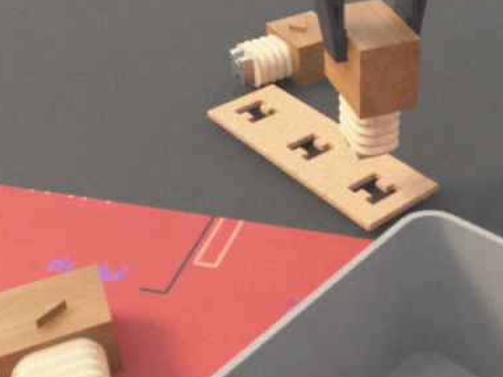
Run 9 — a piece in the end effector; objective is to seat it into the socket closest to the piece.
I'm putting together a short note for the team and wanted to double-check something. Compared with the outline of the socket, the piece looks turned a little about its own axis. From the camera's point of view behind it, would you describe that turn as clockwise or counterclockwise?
Clockwise

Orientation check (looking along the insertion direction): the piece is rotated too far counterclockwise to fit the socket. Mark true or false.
False

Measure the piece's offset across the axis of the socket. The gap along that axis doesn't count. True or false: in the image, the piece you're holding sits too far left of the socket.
True

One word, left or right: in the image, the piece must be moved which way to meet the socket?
right

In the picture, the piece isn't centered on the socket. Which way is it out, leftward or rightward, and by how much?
Leftward, 2 mm

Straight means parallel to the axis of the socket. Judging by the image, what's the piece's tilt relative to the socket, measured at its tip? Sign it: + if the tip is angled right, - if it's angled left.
-2°

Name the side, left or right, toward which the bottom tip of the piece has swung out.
left

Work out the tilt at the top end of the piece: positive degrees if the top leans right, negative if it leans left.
+2°

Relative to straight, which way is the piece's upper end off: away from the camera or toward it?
Its upper end is off toward the camera.

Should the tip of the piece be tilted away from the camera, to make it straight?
No
